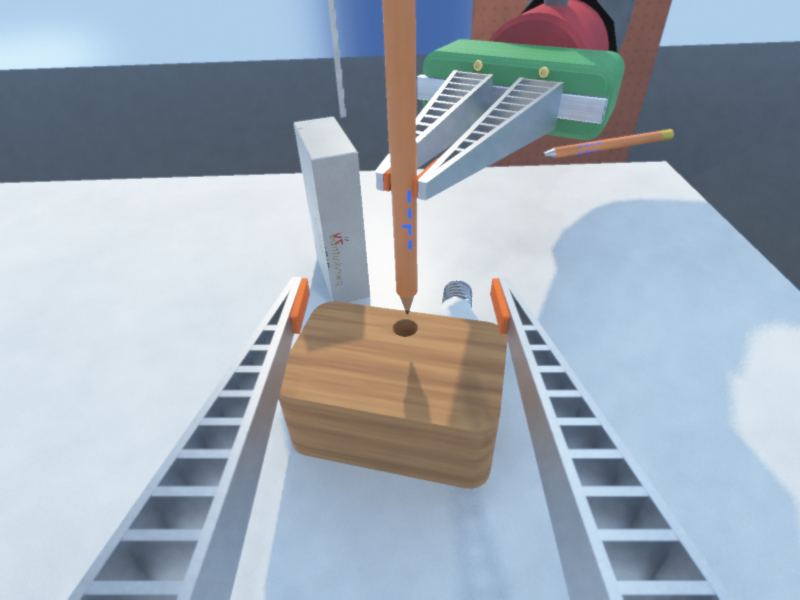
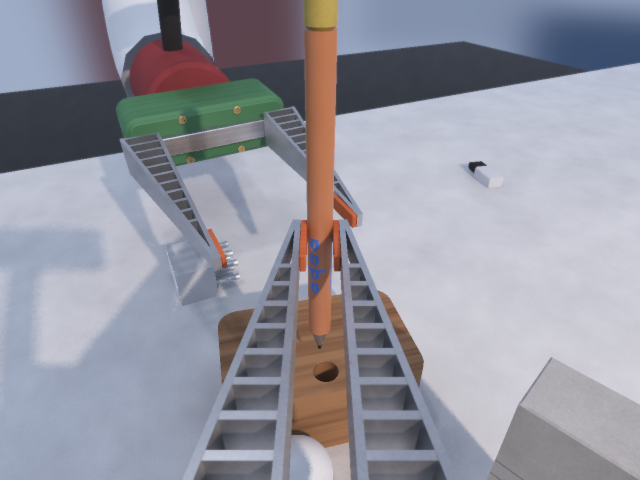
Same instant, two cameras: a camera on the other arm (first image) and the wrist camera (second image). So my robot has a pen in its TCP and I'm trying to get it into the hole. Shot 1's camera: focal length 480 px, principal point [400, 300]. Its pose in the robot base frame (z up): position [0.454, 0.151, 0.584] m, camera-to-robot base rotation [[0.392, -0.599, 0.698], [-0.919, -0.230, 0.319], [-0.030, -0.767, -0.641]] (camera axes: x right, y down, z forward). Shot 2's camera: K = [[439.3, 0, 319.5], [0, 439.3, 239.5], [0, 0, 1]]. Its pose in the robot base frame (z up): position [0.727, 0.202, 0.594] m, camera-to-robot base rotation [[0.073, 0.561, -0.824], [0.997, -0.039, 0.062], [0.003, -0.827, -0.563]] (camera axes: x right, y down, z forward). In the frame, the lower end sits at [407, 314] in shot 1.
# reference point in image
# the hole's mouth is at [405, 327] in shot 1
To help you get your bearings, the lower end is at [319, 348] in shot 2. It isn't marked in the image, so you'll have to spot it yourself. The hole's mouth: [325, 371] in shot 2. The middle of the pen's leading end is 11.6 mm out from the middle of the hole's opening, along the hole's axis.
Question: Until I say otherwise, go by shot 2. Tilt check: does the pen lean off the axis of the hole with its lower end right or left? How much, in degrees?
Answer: 0°

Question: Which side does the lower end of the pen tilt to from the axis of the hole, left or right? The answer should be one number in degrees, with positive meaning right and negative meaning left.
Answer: 0

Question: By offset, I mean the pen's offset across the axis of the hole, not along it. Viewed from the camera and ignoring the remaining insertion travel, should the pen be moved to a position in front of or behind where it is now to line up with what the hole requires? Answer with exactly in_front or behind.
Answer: in_front

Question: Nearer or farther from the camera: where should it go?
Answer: nearer

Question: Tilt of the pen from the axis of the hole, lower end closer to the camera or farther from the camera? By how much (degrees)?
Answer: 0°

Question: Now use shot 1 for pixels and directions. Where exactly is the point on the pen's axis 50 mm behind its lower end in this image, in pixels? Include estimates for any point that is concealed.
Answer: [404, 211]

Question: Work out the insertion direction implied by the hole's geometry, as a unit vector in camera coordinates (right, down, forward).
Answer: [0.03, 0.77, 0.64]

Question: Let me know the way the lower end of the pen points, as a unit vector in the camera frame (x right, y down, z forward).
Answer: [0.03, 0.77, 0.64]

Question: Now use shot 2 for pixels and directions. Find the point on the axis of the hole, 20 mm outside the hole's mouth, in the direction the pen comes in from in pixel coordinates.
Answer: [326, 339]

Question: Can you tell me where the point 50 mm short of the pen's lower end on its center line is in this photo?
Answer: [319, 255]

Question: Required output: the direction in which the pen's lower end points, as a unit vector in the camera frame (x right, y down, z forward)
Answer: [0.00, 0.83, 0.56]

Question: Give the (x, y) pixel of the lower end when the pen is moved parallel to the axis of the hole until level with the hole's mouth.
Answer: [319, 366]

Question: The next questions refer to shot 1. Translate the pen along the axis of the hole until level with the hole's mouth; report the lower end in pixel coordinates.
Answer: [408, 333]

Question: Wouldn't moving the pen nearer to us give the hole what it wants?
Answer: No

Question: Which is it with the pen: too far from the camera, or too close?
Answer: Too close to the camera, 3.8 mm.
